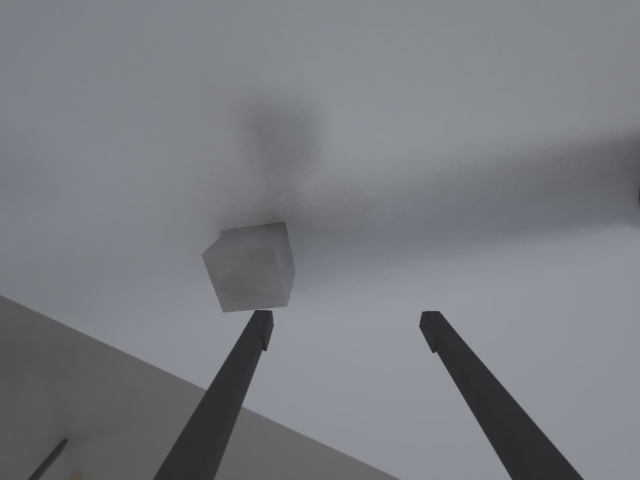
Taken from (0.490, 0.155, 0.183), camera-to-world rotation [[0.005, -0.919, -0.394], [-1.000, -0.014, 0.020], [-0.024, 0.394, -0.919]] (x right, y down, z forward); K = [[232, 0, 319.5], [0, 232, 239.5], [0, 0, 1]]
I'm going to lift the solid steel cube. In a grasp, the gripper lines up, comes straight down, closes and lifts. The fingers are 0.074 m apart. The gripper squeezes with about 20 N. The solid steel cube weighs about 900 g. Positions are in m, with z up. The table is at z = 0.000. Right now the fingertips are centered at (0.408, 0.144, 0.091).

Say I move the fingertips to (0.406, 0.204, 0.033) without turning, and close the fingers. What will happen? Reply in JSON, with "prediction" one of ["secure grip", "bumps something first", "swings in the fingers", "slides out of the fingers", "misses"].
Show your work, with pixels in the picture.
Open fingertips: (209, 263) and (308, 263)
Their height above the table: 0.033 m
Way in: clear.
The fingers overlap it by 0.016 m from their tips.
Width at the pads: 0.049 m
Once gripped, the pads press on it about 5° from head-on.
Weight: about 900 g
Center of mass: (256, 264), 0.005 m horizontally from the middle of where it's gripped
The pads can hold that.
Answer: {"prediction": "secure grip"}

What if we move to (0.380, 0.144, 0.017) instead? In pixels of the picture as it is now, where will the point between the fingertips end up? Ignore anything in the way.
(337, 282)

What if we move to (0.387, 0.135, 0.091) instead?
(360, 349)

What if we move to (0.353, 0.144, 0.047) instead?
(338, 334)

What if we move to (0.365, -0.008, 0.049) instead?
(546, 327)

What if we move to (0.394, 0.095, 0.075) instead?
(426, 319)

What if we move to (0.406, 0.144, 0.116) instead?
(350, 363)

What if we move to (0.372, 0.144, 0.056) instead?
(339, 322)
